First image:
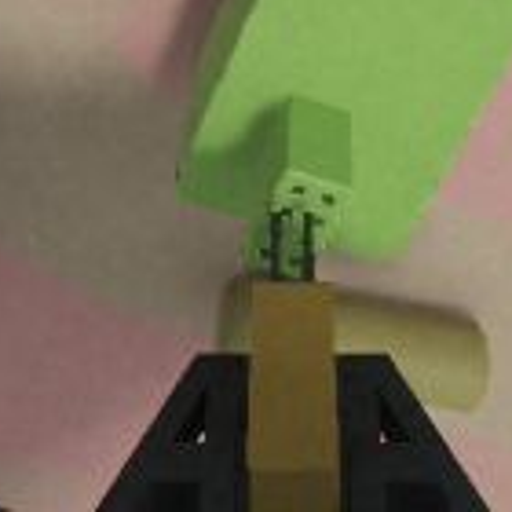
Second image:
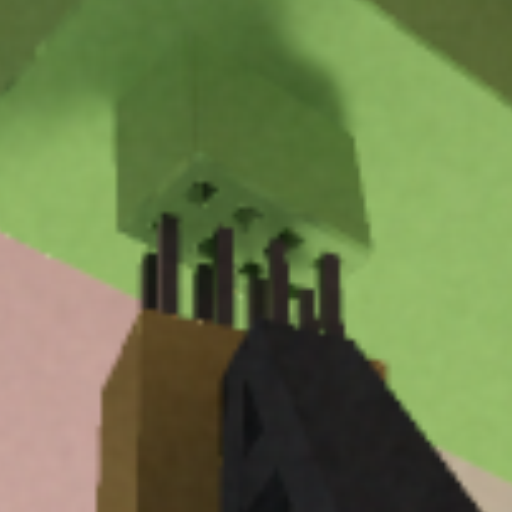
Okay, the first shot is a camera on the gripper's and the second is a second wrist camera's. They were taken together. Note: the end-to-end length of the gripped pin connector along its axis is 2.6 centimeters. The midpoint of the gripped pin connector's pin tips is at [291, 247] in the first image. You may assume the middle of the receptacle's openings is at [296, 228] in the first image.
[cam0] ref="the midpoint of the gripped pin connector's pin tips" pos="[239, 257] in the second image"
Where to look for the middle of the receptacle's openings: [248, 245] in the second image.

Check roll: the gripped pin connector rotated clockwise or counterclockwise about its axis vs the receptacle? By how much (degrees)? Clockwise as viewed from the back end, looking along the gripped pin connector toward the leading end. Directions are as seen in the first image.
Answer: Counterclockwise, 20 deg
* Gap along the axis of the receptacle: 2 mm
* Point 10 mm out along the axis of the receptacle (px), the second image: [260, 367]
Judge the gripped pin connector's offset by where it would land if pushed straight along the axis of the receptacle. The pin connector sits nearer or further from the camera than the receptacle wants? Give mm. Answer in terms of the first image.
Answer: Further, 1 mm.
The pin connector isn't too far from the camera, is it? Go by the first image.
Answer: Yes, it is.
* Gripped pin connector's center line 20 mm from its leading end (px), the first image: [292, 446]
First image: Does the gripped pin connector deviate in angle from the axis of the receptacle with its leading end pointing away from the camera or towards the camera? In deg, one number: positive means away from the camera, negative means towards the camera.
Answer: -2
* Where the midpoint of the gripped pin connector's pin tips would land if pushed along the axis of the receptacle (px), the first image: [292, 234]
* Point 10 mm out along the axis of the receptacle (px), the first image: [293, 313]
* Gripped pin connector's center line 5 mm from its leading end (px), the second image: [240, 319]
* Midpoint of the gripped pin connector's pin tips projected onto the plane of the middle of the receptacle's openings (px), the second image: [237, 238]
